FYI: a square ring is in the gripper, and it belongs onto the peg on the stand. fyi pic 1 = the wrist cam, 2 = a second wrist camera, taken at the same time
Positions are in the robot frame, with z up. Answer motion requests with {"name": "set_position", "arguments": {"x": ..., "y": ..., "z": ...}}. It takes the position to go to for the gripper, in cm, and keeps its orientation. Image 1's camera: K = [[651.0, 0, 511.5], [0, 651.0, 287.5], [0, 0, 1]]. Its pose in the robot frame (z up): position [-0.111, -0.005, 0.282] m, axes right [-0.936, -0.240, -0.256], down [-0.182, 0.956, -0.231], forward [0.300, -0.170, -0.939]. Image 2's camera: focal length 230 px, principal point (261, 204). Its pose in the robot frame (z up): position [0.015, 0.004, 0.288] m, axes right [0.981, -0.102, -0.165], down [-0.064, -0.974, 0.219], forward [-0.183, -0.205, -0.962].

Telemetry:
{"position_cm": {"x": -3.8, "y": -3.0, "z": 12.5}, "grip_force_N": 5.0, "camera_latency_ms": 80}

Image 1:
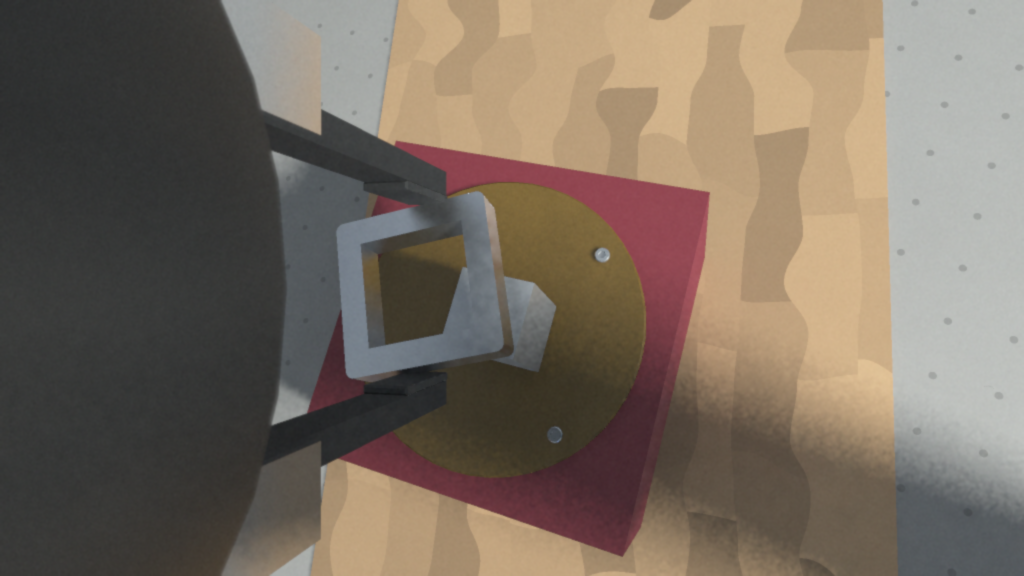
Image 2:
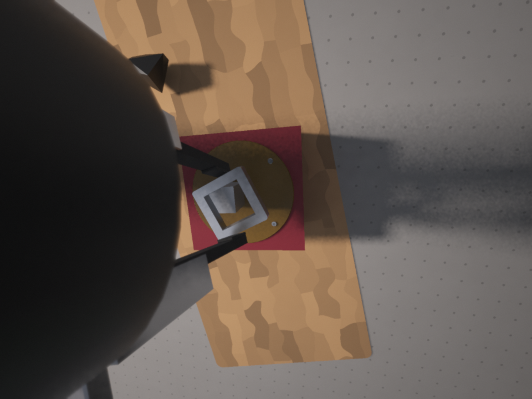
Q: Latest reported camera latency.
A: 80 ms
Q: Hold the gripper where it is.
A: {"name": "set_position", "arguments": {"x": -3.8, "y": -3.0, "z": 12.5}}
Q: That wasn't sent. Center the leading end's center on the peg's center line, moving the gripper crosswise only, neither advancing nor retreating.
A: {"name": "set_position", "arguments": {"x": -5.1, "y": -3.0, "z": 12.5}}
